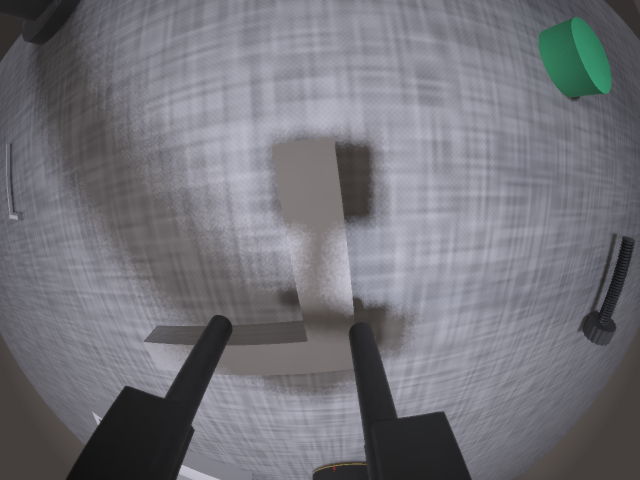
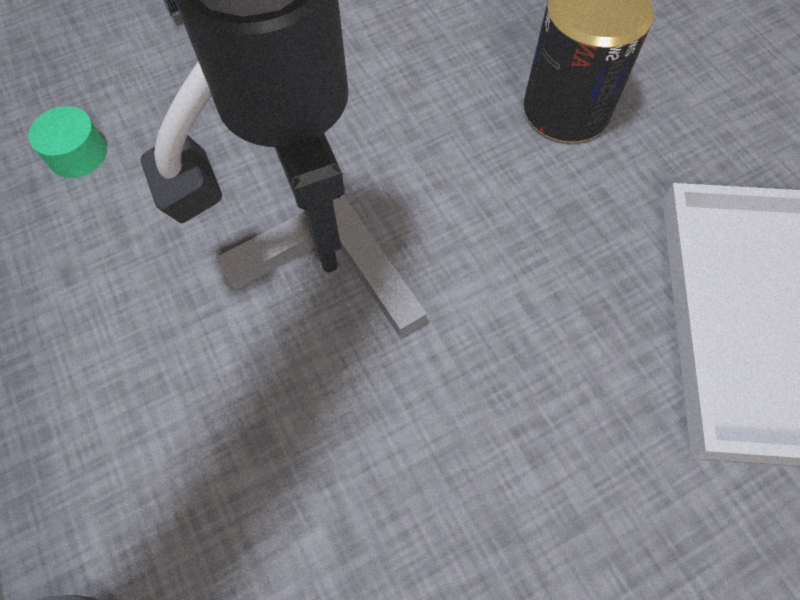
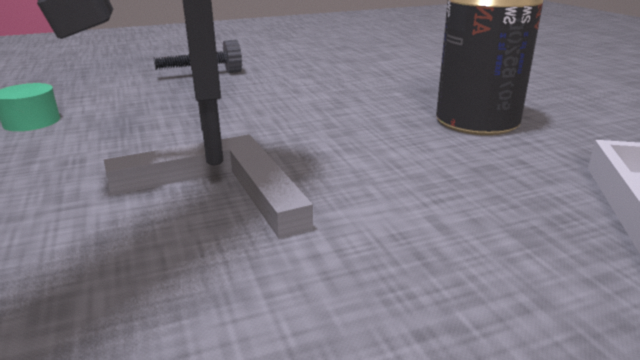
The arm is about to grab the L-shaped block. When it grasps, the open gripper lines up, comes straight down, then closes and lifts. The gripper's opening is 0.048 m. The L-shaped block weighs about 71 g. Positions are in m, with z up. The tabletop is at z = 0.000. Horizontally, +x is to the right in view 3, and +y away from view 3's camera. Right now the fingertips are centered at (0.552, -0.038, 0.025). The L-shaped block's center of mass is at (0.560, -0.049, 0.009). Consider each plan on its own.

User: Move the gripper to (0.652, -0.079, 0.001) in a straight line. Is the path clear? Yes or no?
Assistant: No

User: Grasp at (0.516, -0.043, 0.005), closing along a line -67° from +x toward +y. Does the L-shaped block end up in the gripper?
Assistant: Yes.

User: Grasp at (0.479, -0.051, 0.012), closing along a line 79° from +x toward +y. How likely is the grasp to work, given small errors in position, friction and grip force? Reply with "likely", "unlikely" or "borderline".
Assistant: unlikely

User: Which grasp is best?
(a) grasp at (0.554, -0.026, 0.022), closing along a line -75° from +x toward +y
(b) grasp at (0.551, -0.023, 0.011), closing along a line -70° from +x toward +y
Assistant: (b)

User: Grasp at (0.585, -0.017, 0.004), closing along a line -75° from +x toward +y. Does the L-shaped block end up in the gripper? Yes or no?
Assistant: No

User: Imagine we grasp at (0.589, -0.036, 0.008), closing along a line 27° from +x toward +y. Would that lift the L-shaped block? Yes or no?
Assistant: Yes

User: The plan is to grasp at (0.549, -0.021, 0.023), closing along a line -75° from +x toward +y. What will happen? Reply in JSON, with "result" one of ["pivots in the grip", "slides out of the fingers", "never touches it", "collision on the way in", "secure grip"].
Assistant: {"result": "never touches it"}
